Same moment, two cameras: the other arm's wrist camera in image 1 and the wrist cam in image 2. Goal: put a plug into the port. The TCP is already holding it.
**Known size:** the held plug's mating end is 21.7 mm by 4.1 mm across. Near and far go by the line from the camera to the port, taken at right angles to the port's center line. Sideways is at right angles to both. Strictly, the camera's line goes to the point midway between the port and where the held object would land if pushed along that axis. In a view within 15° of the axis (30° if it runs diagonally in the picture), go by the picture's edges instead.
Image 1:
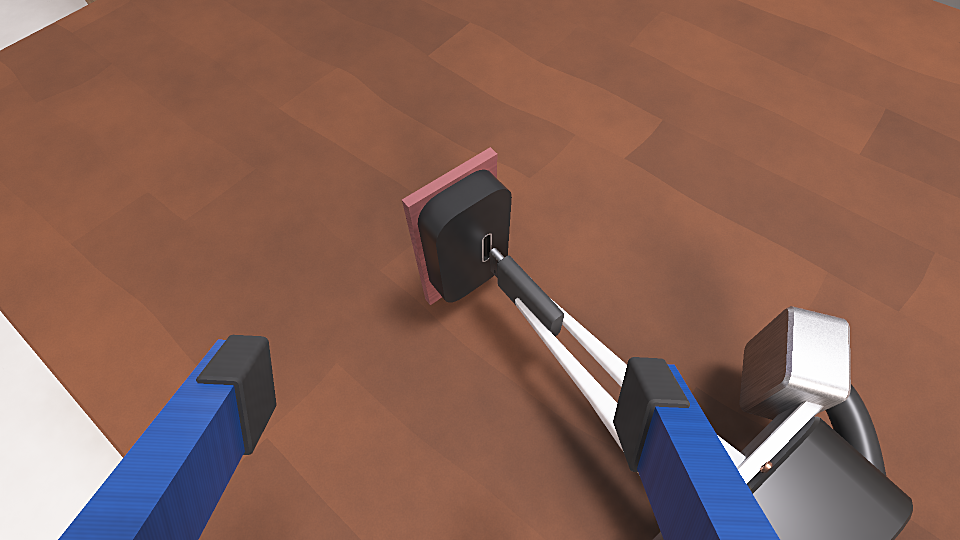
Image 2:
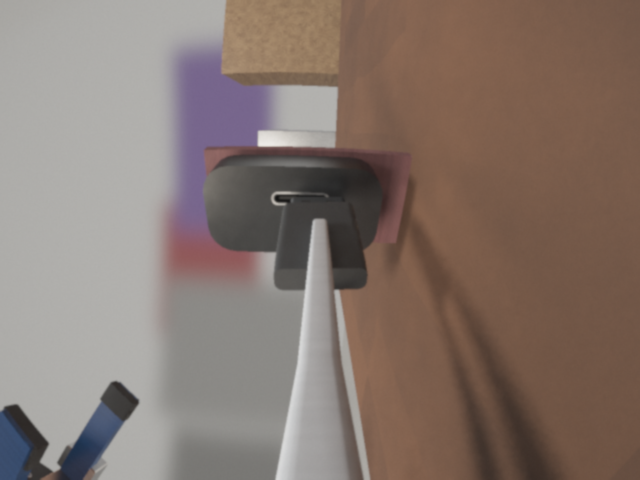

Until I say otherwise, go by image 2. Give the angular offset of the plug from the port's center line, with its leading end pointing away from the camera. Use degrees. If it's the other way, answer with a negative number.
0
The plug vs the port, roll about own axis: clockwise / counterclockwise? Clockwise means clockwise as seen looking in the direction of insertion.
Counterclockwise
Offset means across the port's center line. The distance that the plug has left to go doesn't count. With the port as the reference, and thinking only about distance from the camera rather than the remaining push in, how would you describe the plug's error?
Closer to the camera than the target
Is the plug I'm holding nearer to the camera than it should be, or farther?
It's nearer than it should be.
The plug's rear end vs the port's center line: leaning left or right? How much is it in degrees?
0°
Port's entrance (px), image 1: [486, 248]
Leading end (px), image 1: [492, 259]
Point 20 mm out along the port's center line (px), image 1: [512, 276]
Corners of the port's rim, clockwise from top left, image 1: [483, 238], [490, 233], [490, 257], [483, 261]
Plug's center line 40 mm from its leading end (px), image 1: [545, 316]
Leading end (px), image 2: [318, 201]
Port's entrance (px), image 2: [300, 199]
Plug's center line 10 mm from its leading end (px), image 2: [318, 213]
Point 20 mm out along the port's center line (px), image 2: [298, 224]
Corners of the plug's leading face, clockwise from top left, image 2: [290, 197], [344, 196], [344, 205], [291, 206]
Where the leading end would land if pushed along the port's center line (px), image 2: [317, 197]
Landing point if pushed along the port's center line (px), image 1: [488, 254]
